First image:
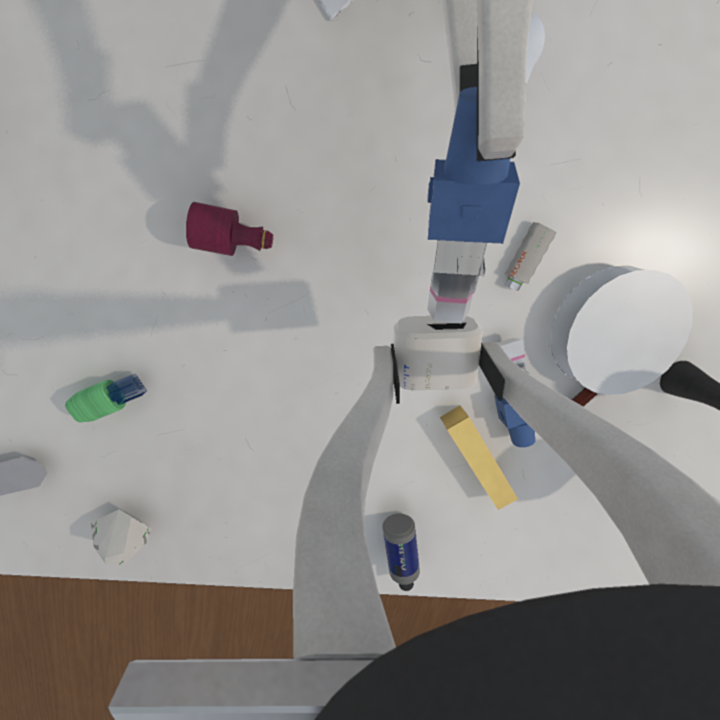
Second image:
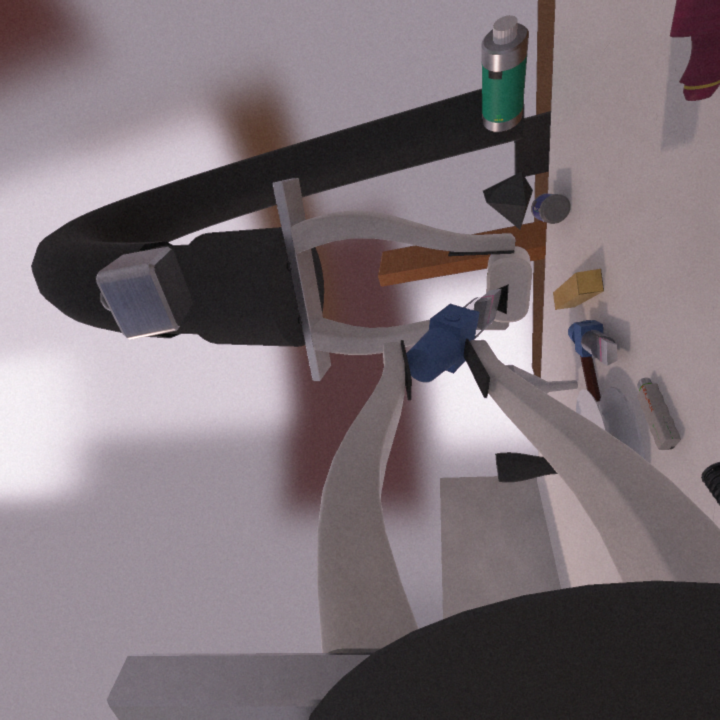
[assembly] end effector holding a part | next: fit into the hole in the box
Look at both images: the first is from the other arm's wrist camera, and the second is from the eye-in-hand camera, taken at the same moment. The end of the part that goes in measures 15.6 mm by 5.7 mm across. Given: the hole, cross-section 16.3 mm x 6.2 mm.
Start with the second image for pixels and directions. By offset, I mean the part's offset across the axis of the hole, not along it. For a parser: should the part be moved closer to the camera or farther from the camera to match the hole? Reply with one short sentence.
It should be moved farther from the camera.

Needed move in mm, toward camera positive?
-1.2 mm

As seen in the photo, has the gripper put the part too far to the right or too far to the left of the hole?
It has put it too far to the left.

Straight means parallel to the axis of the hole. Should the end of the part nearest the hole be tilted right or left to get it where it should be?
left

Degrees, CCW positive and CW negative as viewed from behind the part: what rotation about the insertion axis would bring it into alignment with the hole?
9°
